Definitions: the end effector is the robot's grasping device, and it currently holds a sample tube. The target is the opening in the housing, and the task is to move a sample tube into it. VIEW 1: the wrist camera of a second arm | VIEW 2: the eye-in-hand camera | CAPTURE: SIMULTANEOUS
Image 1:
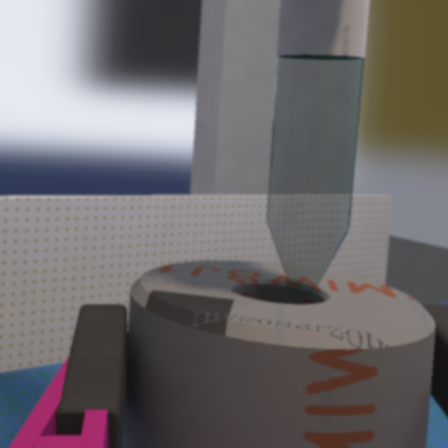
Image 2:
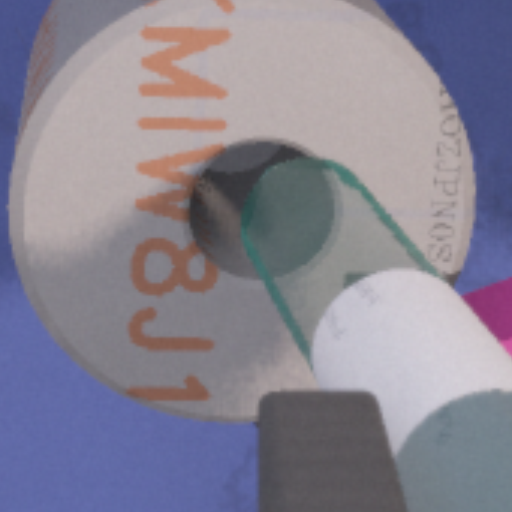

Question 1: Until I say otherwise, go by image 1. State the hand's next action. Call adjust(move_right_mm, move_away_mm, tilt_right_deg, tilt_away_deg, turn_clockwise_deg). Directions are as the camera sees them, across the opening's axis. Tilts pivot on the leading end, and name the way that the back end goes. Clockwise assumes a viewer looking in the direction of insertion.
adjust(-5.2, 1.5, 0, 7, 0)
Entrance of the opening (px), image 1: (277, 290)
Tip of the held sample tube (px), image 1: (302, 293)
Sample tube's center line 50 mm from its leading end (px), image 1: (320, 51)
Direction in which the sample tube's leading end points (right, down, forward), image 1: [-0.04, 0.99, 0.14]
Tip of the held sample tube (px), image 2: (277, 179)
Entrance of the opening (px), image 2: (262, 214)
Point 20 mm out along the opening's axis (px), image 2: (281, 275)
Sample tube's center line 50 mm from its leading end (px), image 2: (396, 352)
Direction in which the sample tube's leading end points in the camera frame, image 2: [-0.18, -0.25, 0.95]
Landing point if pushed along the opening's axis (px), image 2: (277, 178)
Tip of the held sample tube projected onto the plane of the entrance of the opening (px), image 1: (302, 295)

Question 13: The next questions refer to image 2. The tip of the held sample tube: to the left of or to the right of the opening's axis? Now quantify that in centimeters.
Right, 0.34 cm

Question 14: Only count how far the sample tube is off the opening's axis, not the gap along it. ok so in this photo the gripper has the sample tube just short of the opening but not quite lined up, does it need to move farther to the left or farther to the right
farther to the left
